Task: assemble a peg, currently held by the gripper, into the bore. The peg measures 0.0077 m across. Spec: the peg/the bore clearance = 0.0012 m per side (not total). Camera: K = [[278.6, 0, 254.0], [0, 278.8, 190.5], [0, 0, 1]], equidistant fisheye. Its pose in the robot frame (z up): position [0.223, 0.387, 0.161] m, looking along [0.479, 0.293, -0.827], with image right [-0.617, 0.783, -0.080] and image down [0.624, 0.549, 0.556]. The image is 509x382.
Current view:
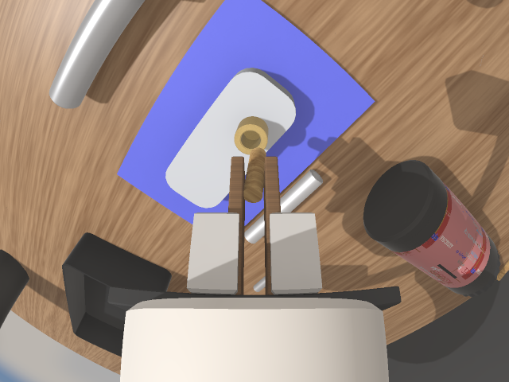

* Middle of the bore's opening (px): (250, 140)
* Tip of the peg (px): (258, 154)
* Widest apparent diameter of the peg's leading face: 16 px
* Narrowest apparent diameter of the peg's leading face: 14 px
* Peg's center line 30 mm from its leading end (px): (252, 194)
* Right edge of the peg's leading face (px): (266, 156)
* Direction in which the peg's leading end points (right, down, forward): [0.08, -0.62, 0.78]
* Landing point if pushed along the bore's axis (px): (259, 145)

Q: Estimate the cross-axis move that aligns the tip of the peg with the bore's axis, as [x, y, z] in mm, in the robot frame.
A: [0.7, -5.2, 0.0]

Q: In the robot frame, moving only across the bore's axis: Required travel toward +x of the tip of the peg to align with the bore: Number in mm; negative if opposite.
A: 0.7

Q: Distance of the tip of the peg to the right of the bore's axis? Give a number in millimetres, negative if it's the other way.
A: 4.9

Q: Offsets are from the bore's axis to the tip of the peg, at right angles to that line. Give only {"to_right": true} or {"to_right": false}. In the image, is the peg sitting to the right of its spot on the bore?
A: {"to_right": true}

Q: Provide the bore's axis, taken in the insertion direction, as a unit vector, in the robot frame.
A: [0.00, 0.00, -1.00]

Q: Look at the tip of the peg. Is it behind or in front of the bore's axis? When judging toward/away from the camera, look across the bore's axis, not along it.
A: Behind

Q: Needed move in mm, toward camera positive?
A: 1.8 mm

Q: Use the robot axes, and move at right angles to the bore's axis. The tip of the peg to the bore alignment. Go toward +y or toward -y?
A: -y

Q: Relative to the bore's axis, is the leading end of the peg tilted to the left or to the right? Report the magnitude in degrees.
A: Left, 1 degree

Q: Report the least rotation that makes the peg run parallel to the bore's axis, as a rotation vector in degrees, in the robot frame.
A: [3, -3, 0]

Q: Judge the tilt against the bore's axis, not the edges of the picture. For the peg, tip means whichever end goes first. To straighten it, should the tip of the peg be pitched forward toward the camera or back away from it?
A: The tip should be pitched back away from the camera.

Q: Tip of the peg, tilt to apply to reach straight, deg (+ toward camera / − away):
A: -4°
